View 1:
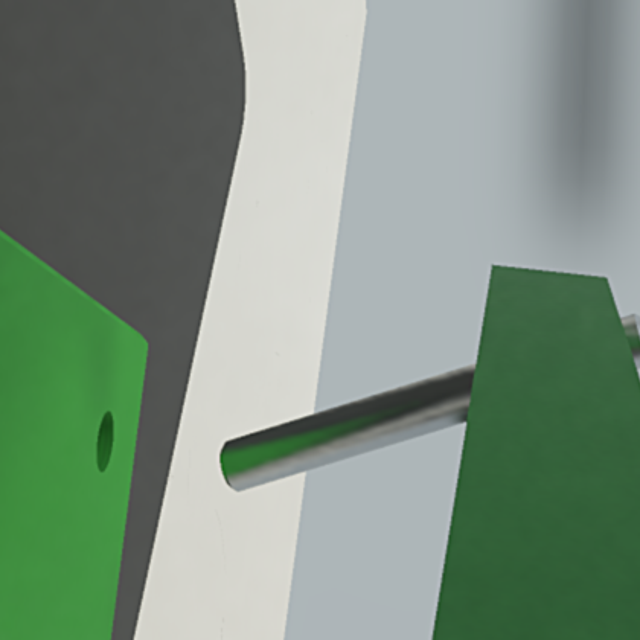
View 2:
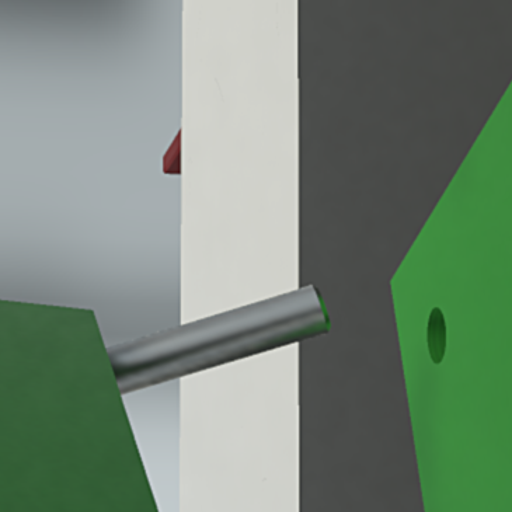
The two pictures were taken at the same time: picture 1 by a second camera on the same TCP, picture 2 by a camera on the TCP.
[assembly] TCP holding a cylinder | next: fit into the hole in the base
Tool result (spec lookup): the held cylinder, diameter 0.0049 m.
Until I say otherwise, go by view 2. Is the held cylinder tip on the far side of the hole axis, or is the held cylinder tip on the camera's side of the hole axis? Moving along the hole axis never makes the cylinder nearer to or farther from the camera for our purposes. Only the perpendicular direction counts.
camera's side
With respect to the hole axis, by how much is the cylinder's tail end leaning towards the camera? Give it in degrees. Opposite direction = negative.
-10
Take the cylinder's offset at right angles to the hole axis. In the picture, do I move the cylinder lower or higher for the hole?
Move it lower in the picture.
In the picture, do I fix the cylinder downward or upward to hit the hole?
Fix it downward in the picture.
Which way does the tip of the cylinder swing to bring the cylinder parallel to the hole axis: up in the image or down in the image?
down
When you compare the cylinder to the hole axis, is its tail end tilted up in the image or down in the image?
down
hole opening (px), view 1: (105, 441)
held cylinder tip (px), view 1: (228, 467)
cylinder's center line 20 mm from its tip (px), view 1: (427, 406)
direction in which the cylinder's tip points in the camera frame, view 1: [-0.95, 0.31, 0.09]
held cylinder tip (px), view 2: (324, 307)
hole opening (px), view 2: (436, 335)
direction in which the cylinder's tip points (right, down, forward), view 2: [0.95, -0.31, -0.10]
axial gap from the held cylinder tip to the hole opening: 11.4 mm
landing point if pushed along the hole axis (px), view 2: (439, 311)
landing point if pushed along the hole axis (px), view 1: (107, 463)
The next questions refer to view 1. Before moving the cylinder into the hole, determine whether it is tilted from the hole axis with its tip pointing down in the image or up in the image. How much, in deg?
down, 18 degrees
